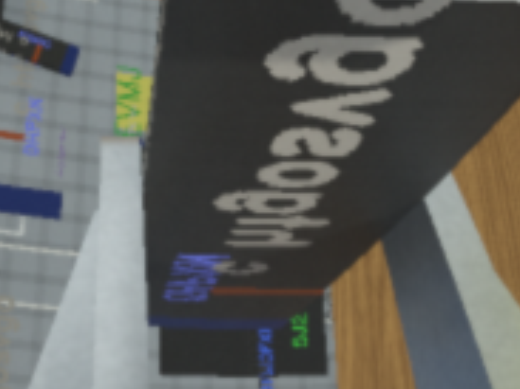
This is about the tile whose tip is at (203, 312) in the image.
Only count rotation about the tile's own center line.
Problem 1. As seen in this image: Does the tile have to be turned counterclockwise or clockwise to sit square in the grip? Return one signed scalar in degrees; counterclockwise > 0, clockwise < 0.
4
